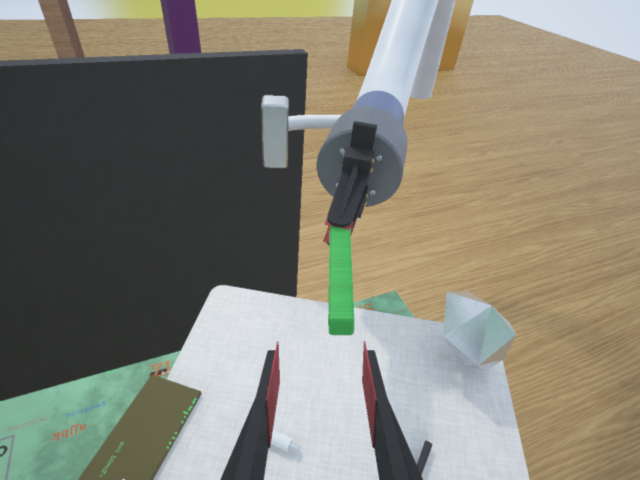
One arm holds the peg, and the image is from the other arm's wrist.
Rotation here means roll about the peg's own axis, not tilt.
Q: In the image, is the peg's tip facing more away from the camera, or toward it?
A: Toward

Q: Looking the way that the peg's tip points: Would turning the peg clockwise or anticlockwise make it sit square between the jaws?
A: Anticlockwise
